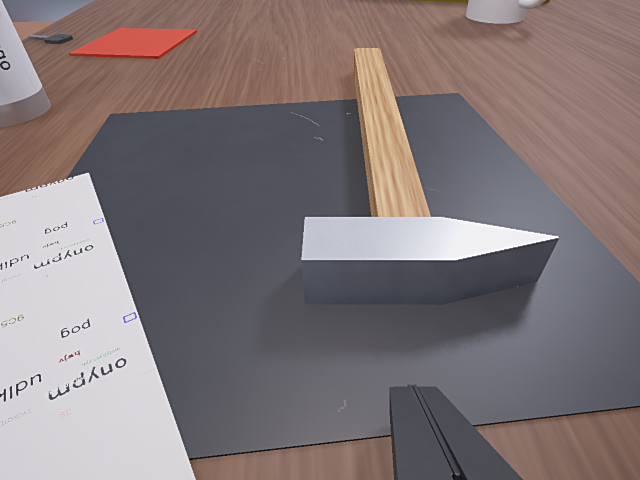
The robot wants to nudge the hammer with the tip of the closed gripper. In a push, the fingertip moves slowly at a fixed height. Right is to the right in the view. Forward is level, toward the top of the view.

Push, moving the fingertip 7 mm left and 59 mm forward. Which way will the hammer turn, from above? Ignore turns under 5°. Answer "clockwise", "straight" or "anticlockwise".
clockwise

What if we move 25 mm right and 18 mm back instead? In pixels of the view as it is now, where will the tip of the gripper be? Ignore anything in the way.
[516, 460]

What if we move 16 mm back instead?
[421, 453]

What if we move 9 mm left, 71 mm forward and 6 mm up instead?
[363, 233]

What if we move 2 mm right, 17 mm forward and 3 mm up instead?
[410, 345]
